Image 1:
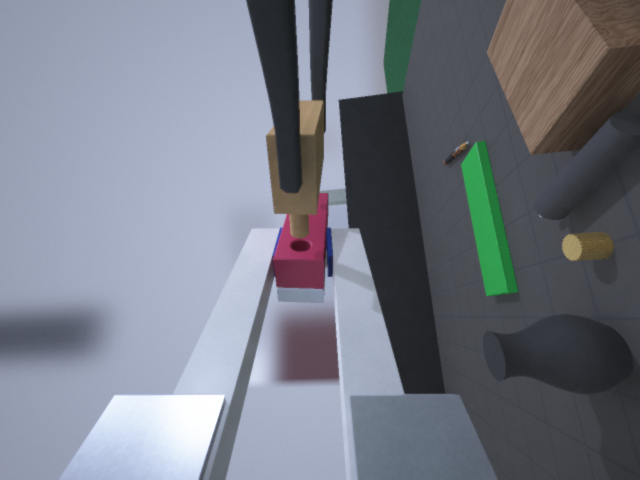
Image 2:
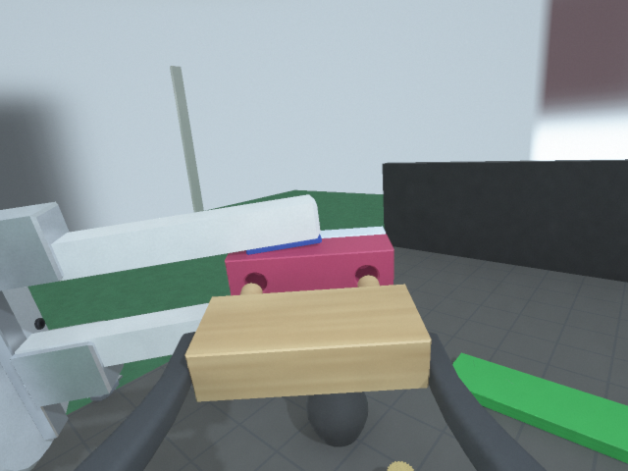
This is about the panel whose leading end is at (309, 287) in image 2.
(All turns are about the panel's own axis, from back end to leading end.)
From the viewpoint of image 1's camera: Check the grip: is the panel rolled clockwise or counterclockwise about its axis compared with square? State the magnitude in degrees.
Counterclockwise, 4°
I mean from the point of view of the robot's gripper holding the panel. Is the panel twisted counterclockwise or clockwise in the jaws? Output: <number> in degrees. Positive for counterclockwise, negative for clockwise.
4
